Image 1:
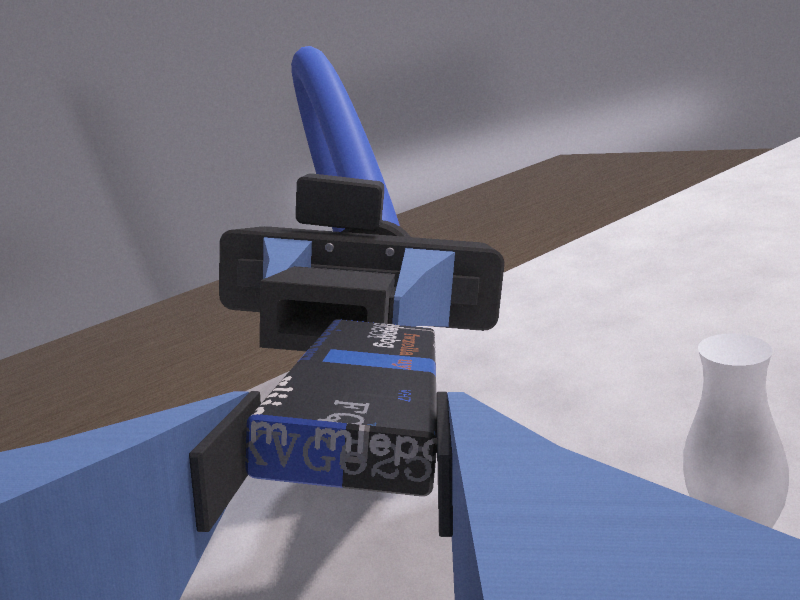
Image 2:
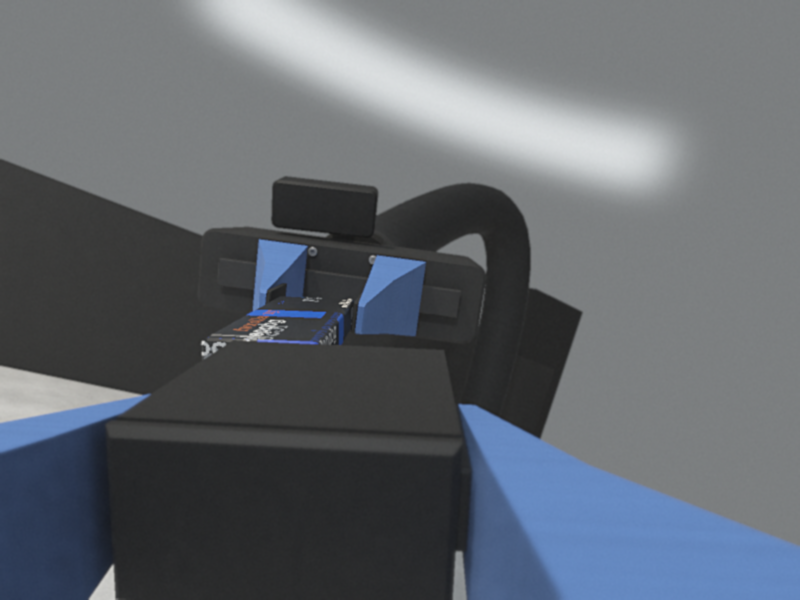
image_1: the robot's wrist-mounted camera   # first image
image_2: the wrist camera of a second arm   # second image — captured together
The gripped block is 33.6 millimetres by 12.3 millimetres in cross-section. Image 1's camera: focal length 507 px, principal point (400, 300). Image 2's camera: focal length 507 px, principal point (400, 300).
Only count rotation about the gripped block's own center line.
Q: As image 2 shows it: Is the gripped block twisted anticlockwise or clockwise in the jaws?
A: Anticlockwise

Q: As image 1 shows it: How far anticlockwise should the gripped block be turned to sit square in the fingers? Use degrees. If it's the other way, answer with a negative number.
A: +6
